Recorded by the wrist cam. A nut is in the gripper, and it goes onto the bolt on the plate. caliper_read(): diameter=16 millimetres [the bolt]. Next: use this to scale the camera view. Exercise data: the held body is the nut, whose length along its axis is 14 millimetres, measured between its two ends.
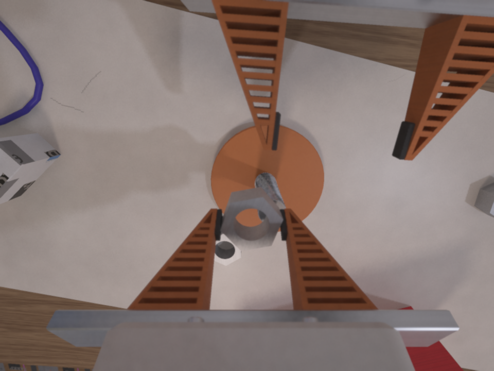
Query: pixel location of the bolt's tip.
[272, 212]

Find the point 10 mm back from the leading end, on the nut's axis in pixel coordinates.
[251, 221]

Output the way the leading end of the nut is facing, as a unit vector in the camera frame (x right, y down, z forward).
[-0.02, -0.32, 0.95]

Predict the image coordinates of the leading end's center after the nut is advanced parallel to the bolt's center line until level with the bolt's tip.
[250, 208]

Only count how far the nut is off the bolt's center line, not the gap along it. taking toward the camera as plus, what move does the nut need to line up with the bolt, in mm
-4.3 mm

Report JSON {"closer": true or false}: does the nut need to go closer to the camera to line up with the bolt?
{"closer": false}

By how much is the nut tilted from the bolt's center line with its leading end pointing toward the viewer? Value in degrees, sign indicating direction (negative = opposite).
1.2
